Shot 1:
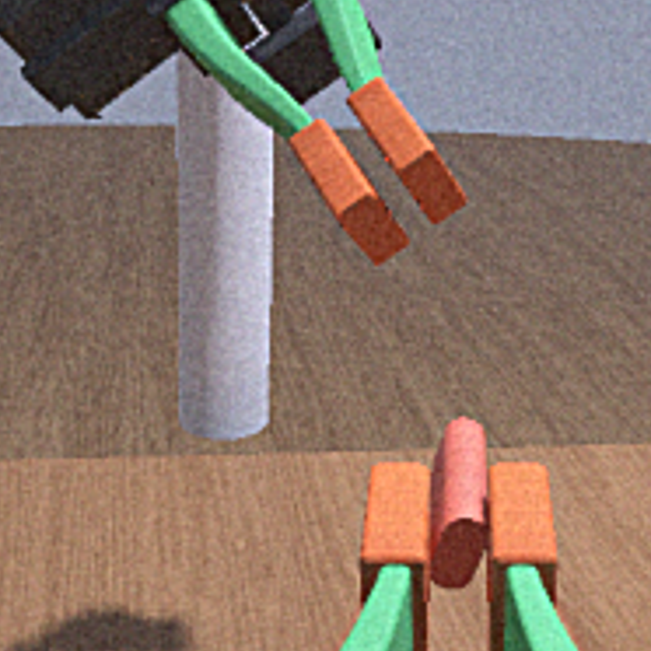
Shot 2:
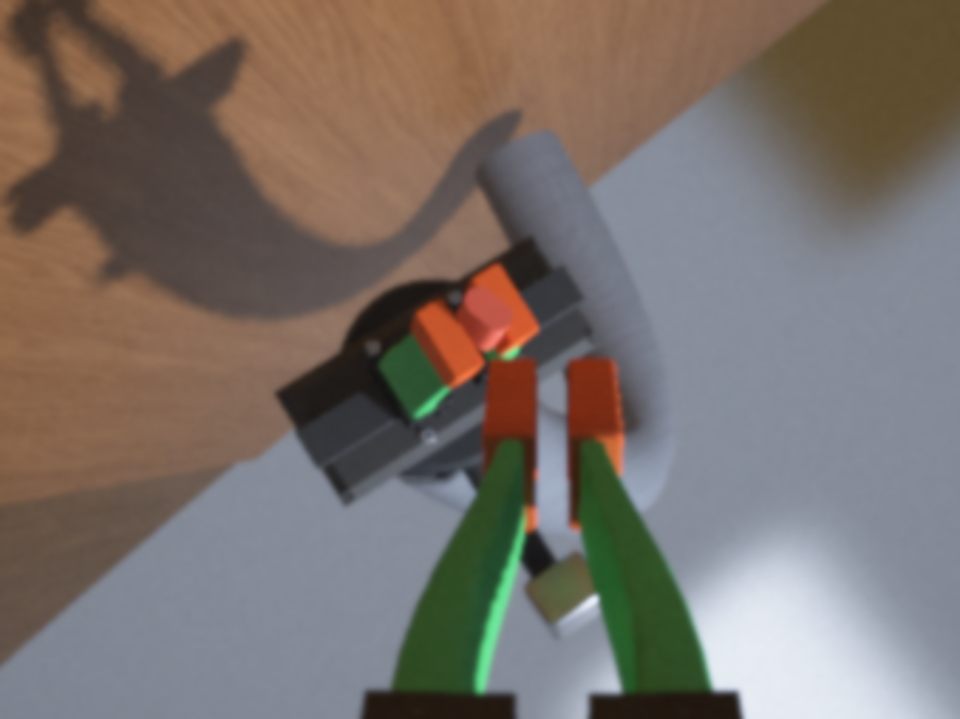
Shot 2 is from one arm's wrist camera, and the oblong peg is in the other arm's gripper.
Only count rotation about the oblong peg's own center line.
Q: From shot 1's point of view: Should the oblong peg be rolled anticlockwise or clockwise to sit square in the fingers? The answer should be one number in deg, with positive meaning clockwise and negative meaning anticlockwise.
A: -19
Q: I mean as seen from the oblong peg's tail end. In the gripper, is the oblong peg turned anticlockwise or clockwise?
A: Clockwise
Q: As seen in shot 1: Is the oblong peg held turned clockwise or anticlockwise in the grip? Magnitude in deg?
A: Clockwise, 19°
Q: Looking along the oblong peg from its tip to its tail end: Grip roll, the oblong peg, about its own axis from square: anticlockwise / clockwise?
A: Anticlockwise
